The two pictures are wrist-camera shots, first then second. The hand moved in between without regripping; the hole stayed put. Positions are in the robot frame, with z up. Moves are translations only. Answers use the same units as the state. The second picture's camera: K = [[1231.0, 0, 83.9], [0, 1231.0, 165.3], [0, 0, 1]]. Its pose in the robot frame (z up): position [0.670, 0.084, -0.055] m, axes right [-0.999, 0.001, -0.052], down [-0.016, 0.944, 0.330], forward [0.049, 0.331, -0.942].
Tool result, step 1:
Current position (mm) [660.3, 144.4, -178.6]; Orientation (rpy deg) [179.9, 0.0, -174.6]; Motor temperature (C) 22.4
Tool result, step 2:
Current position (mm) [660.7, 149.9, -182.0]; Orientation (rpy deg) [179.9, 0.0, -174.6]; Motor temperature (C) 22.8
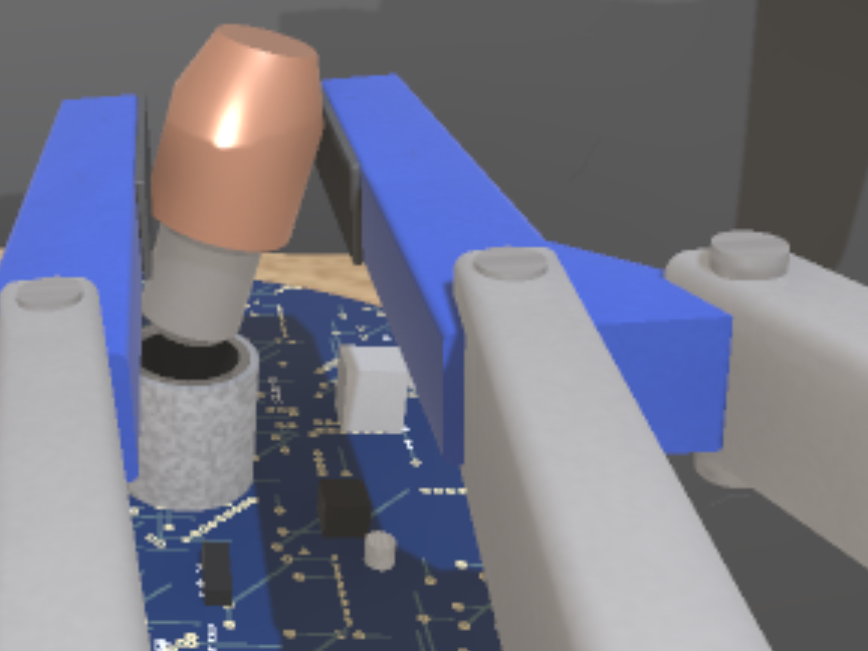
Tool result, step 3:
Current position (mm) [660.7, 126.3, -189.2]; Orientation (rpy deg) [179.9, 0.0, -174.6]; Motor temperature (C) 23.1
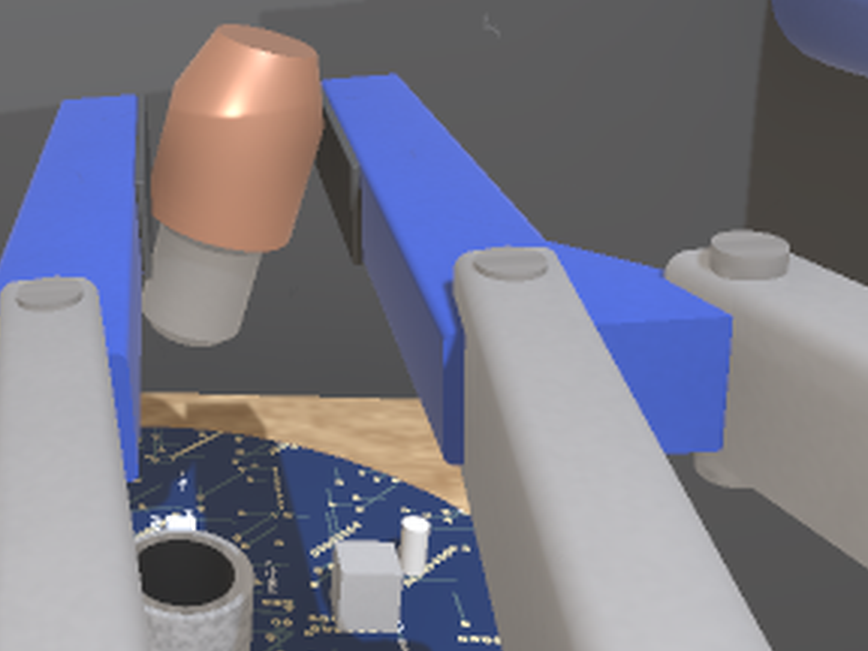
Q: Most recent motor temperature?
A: 23.1 C

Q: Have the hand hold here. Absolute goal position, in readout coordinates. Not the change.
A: [660.7, 126.3, -189.2]

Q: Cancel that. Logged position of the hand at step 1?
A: [660.3, 144.4, -178.6]

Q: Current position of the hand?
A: [660.7, 126.3, -189.2]
